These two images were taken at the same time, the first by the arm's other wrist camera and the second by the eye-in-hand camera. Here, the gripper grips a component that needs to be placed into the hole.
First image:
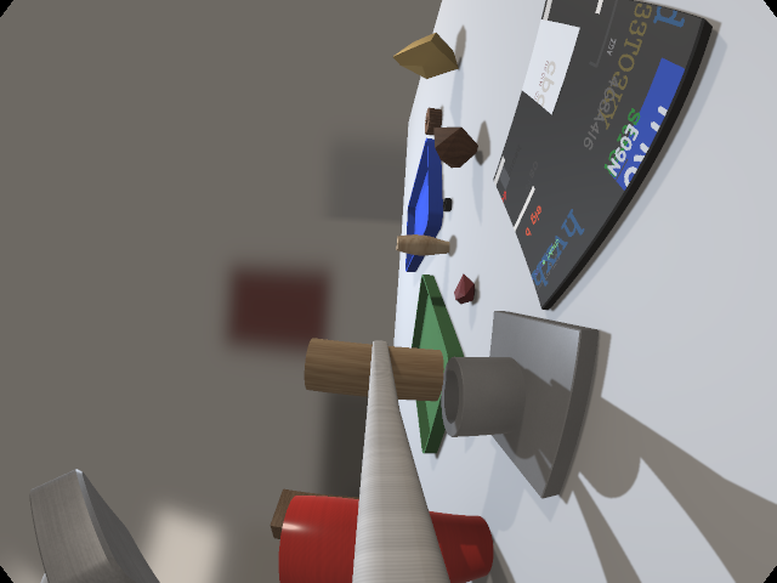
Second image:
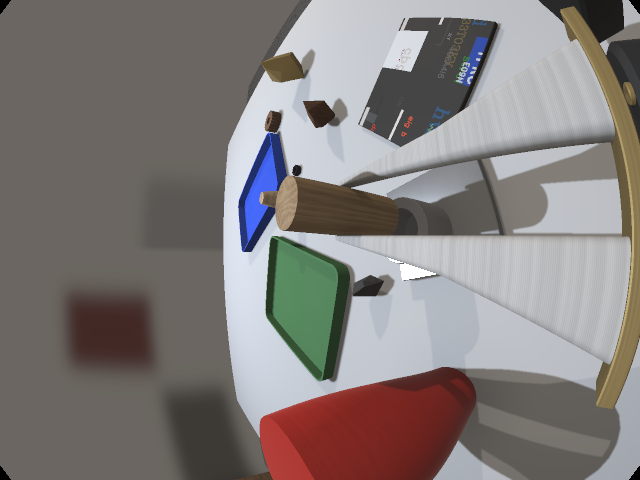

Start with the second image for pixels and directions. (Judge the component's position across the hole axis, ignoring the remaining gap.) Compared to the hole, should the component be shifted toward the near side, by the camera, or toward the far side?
Toward the near side, 8.2 mm.
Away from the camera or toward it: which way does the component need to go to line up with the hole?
toward
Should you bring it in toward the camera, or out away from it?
In toward the camera
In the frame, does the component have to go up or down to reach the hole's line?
It has to go down in the frame.
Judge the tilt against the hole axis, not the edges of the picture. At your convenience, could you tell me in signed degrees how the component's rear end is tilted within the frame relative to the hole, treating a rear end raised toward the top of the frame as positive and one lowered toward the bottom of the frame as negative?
+2°
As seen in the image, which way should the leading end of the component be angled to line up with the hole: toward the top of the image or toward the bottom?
top
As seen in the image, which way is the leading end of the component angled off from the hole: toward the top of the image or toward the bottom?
bottom
